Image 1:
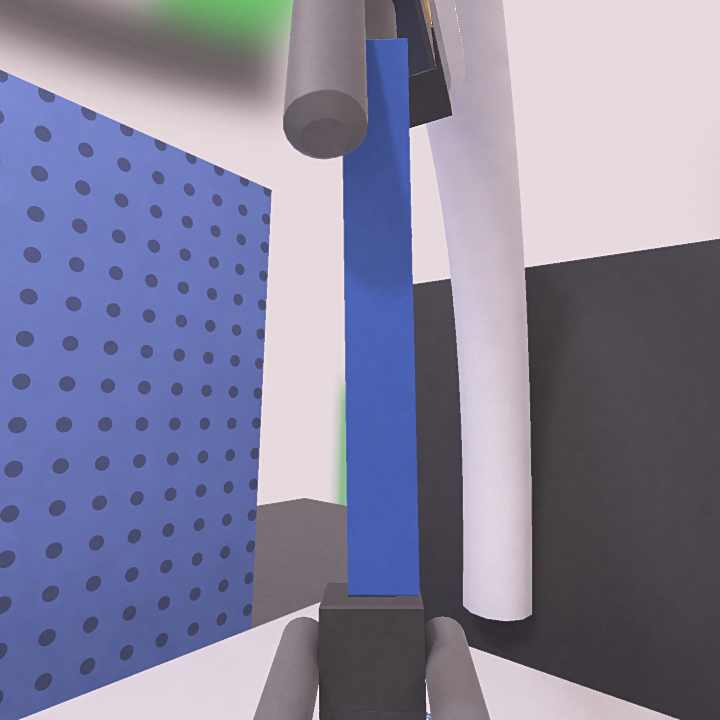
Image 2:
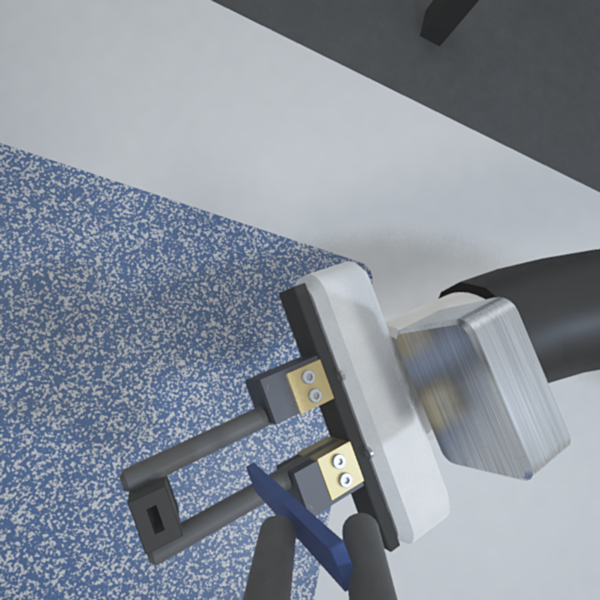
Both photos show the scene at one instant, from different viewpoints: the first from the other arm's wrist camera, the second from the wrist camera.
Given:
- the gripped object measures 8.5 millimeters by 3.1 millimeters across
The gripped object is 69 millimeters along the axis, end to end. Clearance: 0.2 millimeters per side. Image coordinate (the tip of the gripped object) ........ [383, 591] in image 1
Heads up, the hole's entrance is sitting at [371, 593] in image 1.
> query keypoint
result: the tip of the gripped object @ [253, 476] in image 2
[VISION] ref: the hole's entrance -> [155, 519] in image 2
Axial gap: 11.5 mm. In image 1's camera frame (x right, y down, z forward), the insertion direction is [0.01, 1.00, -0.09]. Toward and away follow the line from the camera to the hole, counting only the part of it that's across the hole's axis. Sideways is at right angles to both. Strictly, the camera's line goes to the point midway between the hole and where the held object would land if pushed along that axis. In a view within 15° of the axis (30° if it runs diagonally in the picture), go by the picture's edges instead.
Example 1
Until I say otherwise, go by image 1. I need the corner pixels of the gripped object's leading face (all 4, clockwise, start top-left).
[349, 587], [417, 587], [419, 596], [347, 596]

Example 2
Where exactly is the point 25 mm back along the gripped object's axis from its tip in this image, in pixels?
[380, 385]

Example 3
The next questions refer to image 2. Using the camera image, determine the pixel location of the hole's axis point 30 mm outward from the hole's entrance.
[156, 558]

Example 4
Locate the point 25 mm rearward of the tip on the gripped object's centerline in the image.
[275, 497]

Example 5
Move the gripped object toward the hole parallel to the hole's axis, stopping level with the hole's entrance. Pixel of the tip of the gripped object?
[246, 468]

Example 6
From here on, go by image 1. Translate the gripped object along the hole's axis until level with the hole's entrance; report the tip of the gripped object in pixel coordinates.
[385, 692]

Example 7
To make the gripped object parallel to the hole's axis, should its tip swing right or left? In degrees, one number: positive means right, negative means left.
0

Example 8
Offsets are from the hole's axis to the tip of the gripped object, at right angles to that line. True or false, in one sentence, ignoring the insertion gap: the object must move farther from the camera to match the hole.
True, it must move farther from the camera.

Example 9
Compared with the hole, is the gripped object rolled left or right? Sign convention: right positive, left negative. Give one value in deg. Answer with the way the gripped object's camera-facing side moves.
+1

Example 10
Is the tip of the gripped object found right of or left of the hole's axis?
right

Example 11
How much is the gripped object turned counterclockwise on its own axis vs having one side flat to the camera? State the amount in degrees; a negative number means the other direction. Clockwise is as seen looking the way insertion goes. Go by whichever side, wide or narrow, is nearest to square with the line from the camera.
+1

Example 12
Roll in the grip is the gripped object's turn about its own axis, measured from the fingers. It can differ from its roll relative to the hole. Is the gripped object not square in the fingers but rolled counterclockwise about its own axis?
yes

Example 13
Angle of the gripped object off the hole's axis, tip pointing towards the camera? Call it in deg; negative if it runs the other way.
-1

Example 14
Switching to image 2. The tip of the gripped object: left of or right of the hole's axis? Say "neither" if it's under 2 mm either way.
right
